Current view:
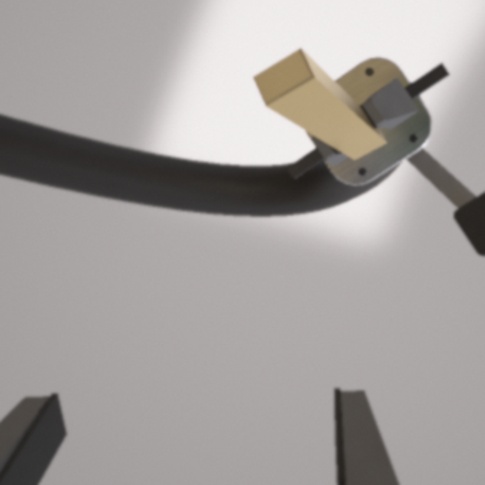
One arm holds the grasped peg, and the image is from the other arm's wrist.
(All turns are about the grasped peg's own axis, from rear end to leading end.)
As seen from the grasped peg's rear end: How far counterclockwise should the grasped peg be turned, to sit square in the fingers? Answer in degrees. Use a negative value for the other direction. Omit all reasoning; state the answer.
-5

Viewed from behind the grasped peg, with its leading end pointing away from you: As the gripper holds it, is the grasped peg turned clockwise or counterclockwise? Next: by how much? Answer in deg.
Counterclockwise, 5°
